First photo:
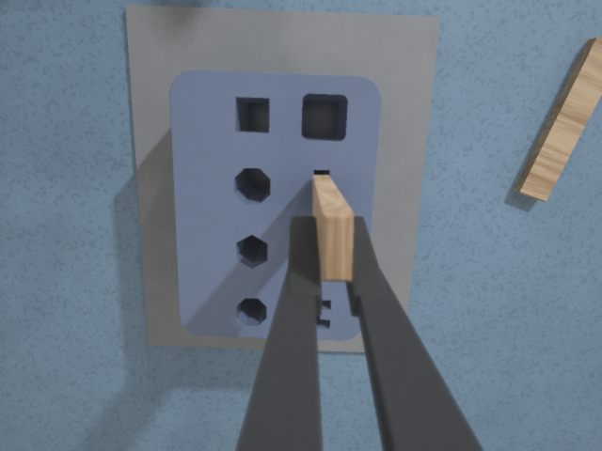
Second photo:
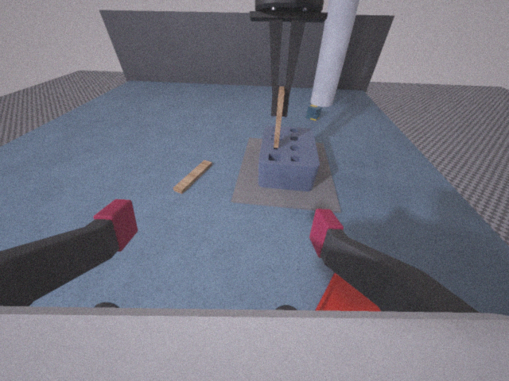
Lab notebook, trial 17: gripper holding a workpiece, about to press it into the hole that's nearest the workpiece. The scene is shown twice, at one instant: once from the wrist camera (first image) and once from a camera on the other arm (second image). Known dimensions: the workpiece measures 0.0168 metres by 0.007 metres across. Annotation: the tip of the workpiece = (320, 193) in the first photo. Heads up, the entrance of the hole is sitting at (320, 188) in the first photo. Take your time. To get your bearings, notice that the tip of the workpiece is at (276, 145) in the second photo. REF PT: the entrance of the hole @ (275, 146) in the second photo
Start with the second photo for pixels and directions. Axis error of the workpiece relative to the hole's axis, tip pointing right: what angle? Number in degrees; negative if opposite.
0
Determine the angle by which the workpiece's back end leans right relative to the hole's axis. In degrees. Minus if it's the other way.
0
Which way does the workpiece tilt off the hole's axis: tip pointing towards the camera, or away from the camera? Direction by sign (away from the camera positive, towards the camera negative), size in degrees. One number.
1
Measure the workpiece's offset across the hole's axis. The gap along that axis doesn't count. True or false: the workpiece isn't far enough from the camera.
False
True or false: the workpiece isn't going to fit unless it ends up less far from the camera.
True
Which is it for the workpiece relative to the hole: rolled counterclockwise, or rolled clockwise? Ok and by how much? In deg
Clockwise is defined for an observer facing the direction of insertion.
2° counterclockwise
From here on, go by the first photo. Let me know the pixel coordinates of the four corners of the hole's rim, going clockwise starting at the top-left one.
(313, 169), (329, 170), (328, 207), (312, 207)
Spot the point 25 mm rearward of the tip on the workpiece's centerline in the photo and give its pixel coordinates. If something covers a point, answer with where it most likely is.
(323, 203)
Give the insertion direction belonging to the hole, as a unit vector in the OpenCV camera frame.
[0.00, -0.25, 0.97]
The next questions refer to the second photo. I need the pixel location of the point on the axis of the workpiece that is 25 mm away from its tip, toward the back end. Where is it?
(277, 131)
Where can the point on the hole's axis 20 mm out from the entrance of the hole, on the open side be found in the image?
(276, 135)
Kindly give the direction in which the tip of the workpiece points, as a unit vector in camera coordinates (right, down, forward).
[-0.01, 0.71, 0.70]
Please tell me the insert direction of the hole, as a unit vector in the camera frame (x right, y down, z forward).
[-0.01, 0.72, 0.69]
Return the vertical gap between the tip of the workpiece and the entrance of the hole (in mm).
1.3
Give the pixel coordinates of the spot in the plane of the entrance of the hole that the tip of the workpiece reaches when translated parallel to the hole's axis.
(276, 146)
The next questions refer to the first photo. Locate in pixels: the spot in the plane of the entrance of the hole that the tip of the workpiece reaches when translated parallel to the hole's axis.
(320, 193)
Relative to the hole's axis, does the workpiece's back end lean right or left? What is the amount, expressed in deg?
0°
